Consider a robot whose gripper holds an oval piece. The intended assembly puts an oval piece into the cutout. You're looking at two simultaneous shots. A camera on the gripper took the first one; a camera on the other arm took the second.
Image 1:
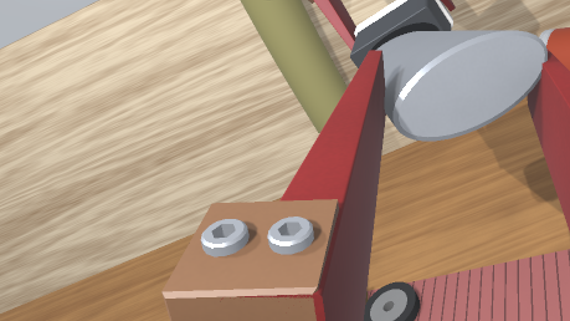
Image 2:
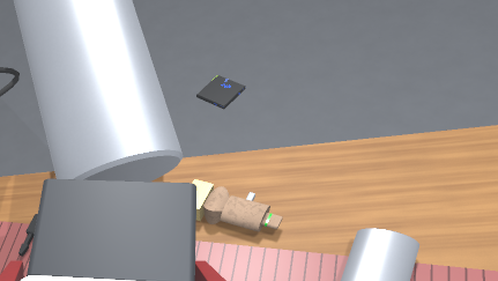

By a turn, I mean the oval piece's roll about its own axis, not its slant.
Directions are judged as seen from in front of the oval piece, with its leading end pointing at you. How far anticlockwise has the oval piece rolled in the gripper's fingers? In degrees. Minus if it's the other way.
-25
